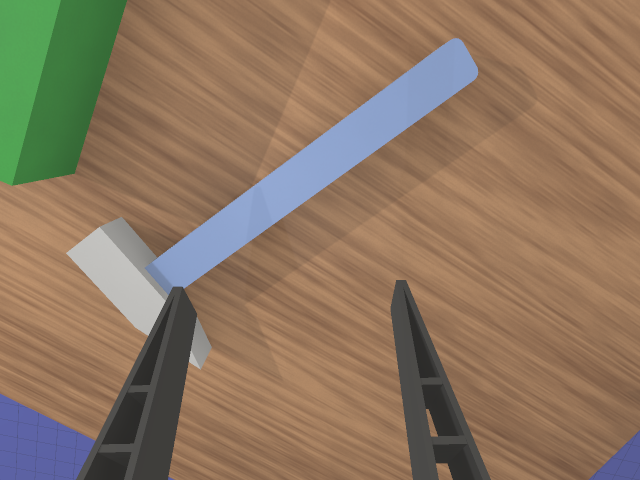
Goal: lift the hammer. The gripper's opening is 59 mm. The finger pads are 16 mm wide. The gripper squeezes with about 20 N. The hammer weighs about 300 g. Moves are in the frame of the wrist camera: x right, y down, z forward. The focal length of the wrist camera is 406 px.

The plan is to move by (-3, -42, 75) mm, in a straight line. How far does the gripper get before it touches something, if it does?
About 82 mm
